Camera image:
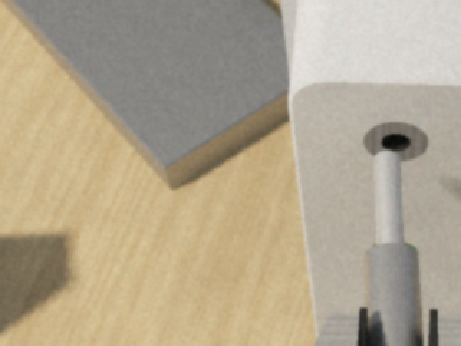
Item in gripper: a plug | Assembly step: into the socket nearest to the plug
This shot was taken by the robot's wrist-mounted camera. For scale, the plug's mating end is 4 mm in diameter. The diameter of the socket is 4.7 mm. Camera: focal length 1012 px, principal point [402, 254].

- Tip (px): [386, 155]
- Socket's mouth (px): [395, 142]
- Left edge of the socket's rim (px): [380, 141]
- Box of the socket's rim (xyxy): [381, 133, 410, 151]
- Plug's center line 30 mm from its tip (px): [394, 331]
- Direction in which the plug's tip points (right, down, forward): [-0.04, -0.86, 0.52]
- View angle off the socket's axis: 52.8°
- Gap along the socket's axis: 4.0 mm
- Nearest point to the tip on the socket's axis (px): [395, 163]
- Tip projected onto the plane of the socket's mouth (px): [387, 134]
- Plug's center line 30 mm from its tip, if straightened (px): [381, 332]
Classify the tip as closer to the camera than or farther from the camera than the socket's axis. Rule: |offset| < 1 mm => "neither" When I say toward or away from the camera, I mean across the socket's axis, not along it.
Closer
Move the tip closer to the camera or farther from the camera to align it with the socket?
Farther
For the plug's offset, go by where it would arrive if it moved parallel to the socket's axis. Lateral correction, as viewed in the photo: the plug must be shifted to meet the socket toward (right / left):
Right
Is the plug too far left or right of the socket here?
left
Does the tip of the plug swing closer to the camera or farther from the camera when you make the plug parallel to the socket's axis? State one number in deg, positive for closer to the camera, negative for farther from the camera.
0.2
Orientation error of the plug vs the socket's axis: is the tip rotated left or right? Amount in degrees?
Left, 3.3°
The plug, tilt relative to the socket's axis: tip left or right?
Left
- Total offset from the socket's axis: 2.3 mm
